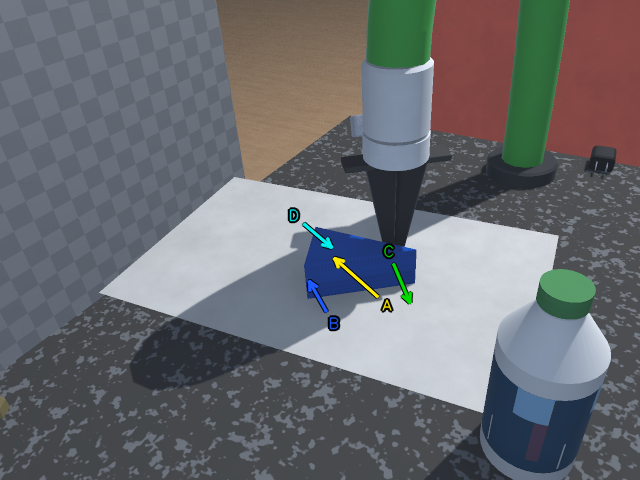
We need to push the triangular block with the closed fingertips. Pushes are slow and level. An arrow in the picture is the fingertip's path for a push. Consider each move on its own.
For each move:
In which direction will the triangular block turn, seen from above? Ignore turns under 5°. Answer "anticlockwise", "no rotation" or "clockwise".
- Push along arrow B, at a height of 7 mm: clockwise
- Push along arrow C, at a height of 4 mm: clockwise
